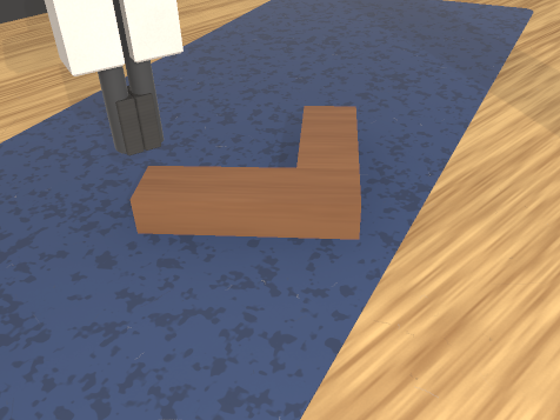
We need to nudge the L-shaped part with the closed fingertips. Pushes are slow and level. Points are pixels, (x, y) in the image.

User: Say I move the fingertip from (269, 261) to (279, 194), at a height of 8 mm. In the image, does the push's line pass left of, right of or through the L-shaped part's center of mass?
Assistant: Through it

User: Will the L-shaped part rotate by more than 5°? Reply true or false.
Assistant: false
